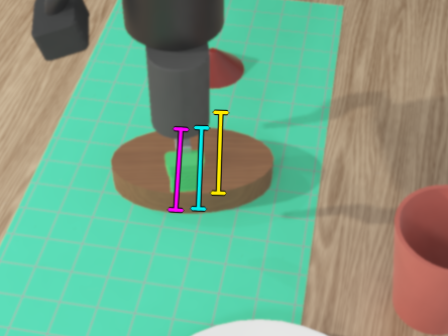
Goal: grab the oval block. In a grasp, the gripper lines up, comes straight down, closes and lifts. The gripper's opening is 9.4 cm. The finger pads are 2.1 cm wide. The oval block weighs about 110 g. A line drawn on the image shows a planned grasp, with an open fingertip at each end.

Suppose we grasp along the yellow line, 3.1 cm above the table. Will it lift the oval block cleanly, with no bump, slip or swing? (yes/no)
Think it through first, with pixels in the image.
Open fingertips: [218, 193] and [220, 112]
Way in: clear.
Between the pads: nothing. They close 0.8 cm short of it.
Answer: no
